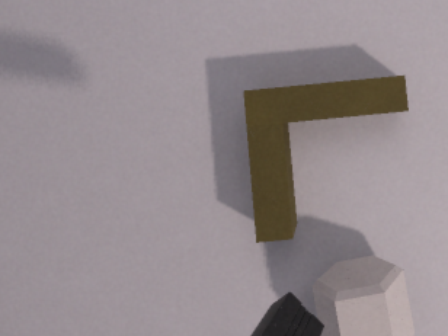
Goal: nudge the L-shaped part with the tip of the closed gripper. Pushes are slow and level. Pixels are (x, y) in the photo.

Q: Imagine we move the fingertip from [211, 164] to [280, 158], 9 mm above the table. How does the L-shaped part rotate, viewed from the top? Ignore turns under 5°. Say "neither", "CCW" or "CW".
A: CCW
